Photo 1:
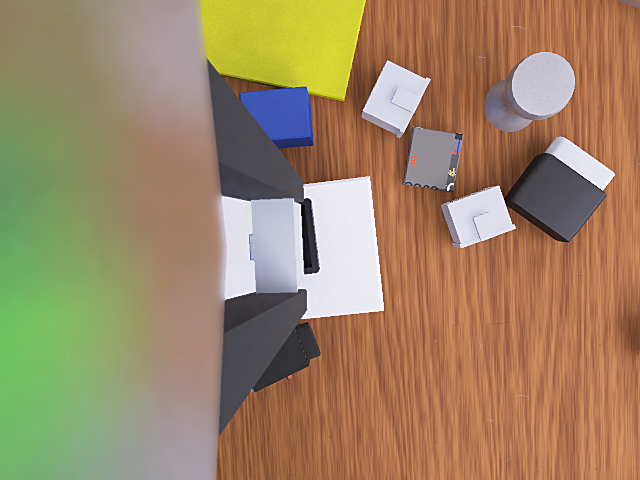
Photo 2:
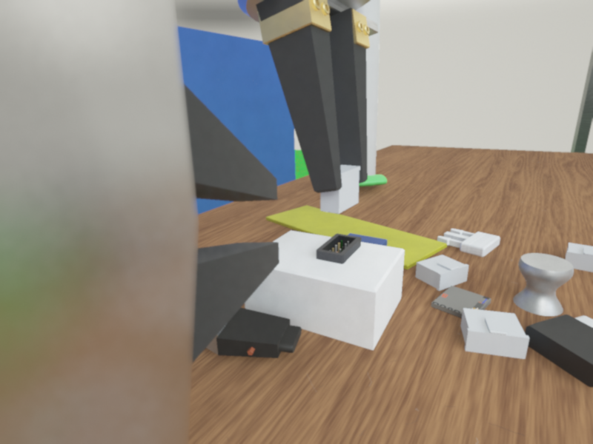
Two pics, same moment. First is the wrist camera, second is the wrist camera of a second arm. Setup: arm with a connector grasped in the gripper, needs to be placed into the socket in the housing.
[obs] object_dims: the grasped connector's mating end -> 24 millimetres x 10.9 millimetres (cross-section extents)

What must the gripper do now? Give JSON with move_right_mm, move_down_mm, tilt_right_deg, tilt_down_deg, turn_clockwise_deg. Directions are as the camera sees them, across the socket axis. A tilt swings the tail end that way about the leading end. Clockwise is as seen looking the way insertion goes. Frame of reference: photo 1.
{"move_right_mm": -0.1, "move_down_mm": -0.1, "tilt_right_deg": 0, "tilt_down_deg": 0, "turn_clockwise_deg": -4}

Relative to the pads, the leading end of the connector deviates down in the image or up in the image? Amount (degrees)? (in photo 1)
4° up
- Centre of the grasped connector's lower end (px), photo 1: (285, 241)
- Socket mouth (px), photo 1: (294, 237)
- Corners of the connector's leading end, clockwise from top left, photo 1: (267, 205), (300, 204), (304, 277), (271, 278)
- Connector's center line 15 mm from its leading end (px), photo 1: (278, 245)
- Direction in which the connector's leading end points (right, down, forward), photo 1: [0.05, -0.07, 1.00]
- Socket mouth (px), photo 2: (339, 243)
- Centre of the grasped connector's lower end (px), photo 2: (340, 207)
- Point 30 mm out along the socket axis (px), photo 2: (340, 192)
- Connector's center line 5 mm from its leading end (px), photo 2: (340, 198)
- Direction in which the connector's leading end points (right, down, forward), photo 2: [0.02, 0.95, 0.32]
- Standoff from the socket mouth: 21.8 mm
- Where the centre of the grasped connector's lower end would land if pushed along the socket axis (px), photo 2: (339, 243)
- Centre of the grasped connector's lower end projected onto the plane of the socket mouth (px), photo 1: (294, 238)

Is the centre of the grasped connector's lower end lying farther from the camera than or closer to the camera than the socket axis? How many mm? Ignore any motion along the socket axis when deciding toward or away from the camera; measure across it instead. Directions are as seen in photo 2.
0.1 mm closer

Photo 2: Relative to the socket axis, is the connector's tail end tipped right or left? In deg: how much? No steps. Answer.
0°
